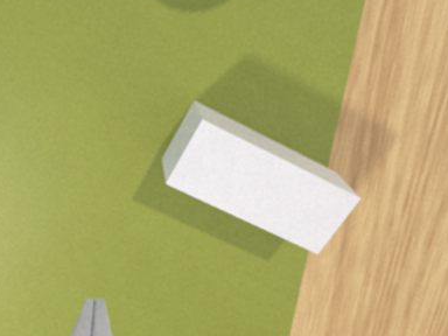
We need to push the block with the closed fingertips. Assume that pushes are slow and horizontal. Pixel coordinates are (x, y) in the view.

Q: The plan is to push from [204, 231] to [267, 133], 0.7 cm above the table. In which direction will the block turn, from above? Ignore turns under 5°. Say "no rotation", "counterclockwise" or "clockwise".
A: clockwise
